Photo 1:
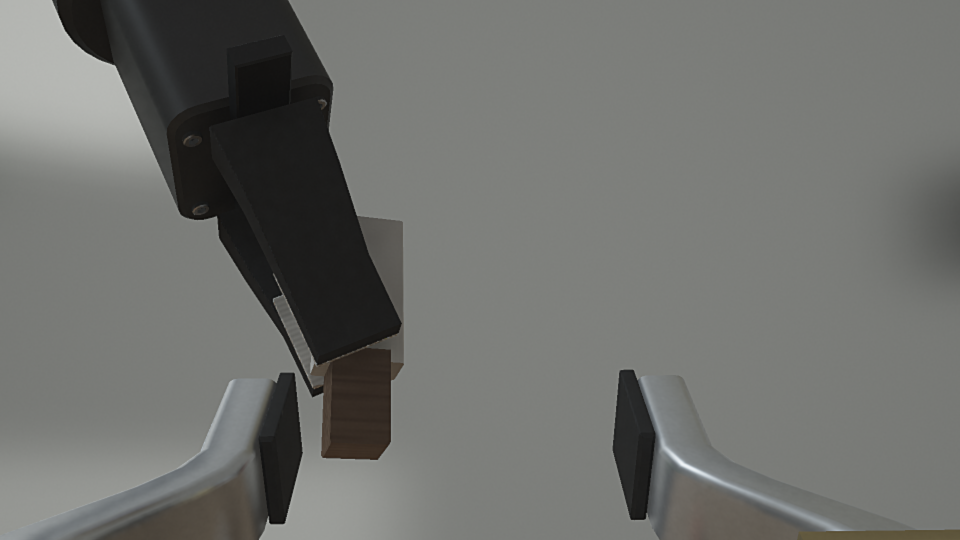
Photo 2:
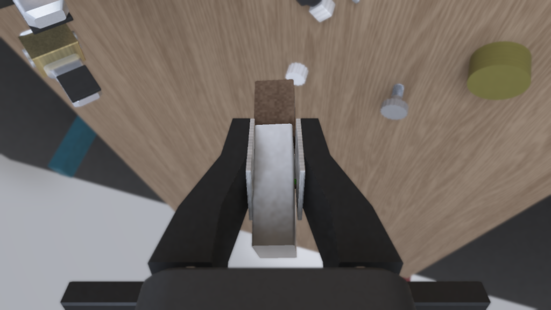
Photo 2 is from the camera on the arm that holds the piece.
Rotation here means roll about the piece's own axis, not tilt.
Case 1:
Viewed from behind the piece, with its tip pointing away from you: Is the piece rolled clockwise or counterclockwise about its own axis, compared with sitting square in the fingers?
counterclockwise
